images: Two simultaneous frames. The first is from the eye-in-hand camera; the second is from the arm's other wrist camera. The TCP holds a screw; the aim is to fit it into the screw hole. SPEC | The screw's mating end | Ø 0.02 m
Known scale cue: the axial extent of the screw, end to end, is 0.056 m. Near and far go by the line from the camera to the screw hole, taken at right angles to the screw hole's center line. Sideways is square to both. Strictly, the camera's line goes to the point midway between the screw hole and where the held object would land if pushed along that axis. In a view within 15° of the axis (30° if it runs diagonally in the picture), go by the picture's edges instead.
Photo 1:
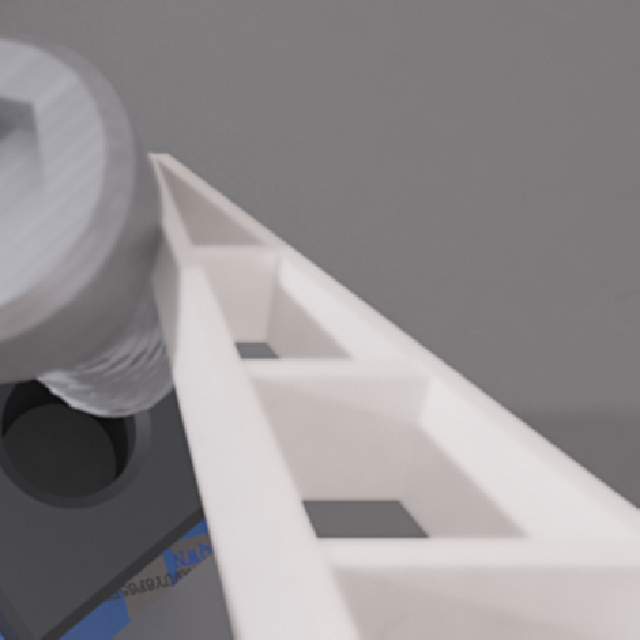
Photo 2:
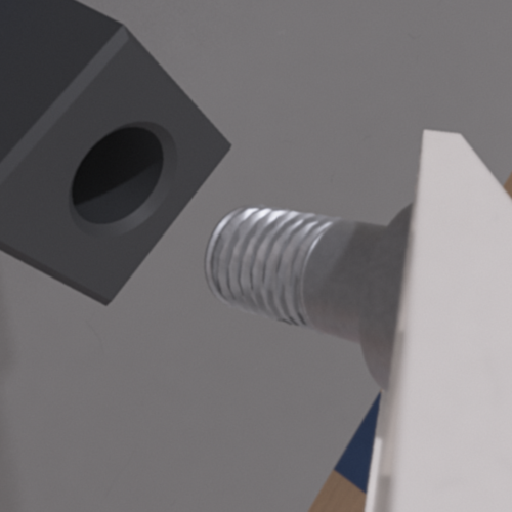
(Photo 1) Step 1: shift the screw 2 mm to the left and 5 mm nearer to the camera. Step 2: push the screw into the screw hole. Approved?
Not yet. Swing the screw's rear end 19.4° to the right and 8.9° further from the camera, pivoting on its tip. Then make that move, and guide it straight in.
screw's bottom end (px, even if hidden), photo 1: (115,345)
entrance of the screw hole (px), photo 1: (69,424)
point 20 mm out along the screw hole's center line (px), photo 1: (80,389)
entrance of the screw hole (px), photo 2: (126,180)
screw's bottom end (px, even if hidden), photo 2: (244,255)
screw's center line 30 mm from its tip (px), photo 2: (364,282)
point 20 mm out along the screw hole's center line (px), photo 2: (195,223)
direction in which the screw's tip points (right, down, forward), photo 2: [-0.80, -0.06, 0.60]
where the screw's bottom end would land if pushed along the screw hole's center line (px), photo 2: (141,189)
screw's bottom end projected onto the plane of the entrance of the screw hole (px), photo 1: (94,402)
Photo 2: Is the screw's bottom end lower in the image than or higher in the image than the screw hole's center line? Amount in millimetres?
0 mm
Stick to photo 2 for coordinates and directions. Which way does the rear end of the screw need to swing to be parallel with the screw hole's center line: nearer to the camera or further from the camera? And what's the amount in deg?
further, 17.0°
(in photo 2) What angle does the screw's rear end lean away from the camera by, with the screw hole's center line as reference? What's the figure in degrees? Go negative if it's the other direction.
-17.0
